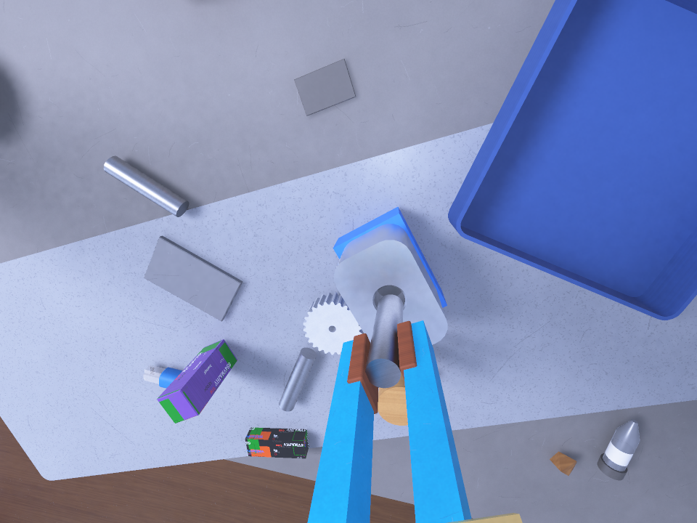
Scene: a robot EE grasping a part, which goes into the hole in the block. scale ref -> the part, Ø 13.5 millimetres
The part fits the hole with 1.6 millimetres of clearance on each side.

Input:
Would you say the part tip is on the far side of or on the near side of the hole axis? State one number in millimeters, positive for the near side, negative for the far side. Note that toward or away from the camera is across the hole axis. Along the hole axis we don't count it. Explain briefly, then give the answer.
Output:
Leading end at (390,305), hole at (389,300)
Gap along the axis ≈ 3.8 mm
Pushed straight in, it lands at (390,302)
Its miss has a component of 2.0 px to the far side
Scale that way ≈ 1.67 px/mm
Offset = 2.0 / 1.67 = 1.2 mm
Answer: -1.2

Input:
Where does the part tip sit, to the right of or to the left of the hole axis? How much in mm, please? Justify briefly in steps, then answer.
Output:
Leading end at (390,305), hole at (389,300)
Gap along the axis ≈ 3.8 mm
Pushed straight in, it lands at (390,302)
Its miss has a component of 0.9 px right
Scale that way ≈ 1.85 px/mm
Offset = 0.9 / 1.85 = 0.5 mm
Answer: 0.5 mm right

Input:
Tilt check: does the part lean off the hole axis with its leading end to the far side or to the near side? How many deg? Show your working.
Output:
If it were straight, the part would be seen about 26° from end-on
It's seen about 27° from end-on
Its tail end leans 27 - 26 = 1° to the far side, so its leading end points to the near side
Answer: 1° to the near side

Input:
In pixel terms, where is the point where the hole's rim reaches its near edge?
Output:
(389,286)

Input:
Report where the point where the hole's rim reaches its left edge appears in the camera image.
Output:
(374,300)

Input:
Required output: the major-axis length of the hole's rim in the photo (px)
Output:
31

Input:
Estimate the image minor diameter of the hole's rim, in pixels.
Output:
28

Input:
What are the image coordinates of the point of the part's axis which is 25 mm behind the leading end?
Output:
(387,330)

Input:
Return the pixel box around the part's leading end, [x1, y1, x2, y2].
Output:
[378, 294, 403, 317]

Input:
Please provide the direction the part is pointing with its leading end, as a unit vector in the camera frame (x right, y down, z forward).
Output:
[0.17, -0.34, 0.93]

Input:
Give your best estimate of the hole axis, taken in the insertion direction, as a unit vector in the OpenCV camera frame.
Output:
[0.11, -0.32, 0.94]

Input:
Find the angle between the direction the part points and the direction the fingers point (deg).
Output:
4
